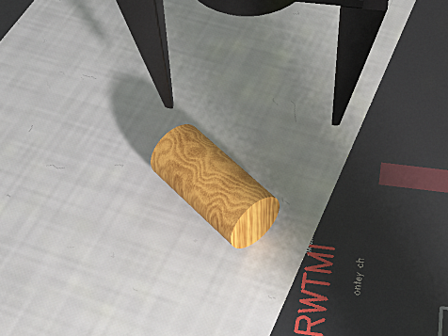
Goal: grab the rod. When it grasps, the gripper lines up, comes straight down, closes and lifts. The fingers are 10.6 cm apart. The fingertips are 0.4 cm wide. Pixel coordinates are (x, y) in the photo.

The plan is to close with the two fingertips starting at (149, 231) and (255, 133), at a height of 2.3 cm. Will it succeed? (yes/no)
yes
